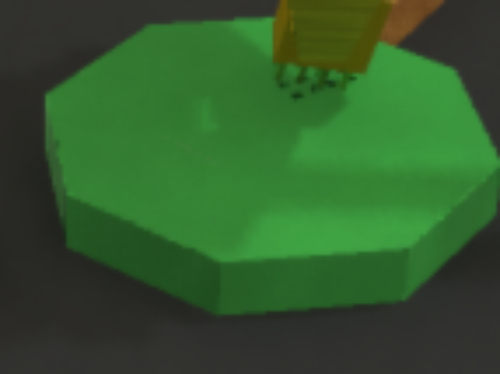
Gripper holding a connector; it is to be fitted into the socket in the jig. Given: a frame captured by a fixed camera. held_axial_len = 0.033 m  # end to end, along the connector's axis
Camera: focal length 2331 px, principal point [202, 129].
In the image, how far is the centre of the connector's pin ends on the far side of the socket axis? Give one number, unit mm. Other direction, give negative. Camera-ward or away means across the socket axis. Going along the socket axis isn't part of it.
-1.5
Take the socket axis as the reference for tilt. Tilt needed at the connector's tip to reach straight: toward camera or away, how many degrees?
Toward, 14.9°
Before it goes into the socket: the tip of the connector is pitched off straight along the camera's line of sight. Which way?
Away from the lens
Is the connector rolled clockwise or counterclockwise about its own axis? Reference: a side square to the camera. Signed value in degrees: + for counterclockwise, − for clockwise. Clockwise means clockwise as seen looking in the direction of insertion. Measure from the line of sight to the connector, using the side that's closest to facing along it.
17.1
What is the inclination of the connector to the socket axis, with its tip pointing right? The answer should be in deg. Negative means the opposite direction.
-11.2
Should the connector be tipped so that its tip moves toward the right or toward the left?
Its tip should move toward the right.
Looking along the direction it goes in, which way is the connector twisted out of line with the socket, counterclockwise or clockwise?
It's twisted 29.9° clockwise out of line.
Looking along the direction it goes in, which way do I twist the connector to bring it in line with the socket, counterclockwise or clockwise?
Twist it 29.9° counterclockwise.
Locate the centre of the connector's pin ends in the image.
[309, 74]
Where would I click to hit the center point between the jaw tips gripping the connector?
[316, 30]
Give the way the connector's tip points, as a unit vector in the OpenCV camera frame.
[-0.21, 0.64, 0.74]
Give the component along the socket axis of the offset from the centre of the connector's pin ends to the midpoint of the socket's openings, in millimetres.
2.4 mm
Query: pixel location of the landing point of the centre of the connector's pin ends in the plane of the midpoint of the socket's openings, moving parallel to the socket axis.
[308, 83]
